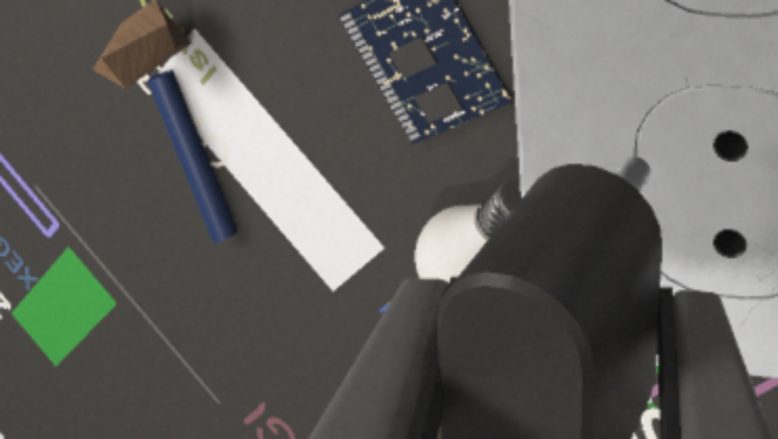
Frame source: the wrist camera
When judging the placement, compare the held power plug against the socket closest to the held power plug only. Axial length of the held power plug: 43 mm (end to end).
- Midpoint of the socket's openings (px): [730, 195]
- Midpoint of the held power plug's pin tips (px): [635, 222]
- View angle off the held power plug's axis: 39 degrees
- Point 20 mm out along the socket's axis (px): [720, 265]
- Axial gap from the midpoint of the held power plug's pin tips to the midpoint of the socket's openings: 22 mm
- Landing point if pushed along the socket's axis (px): [655, 150]
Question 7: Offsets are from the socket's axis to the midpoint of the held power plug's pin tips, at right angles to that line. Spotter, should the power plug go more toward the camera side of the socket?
No
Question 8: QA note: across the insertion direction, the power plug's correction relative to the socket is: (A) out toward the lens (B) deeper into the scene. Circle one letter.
B
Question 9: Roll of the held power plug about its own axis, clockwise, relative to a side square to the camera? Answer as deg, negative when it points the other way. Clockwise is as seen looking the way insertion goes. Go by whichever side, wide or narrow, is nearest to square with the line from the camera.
-24
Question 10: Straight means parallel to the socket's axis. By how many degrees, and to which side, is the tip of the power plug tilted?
10° to the right
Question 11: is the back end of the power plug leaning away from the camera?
yes
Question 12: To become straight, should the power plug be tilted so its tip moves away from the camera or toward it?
It should be tilted so its tip moves away from the camera.
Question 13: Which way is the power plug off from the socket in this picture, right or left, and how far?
Left, 14 mm
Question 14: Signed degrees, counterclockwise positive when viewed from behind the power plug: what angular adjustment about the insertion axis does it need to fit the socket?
+4
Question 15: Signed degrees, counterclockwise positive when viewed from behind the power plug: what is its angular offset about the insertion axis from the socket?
-4
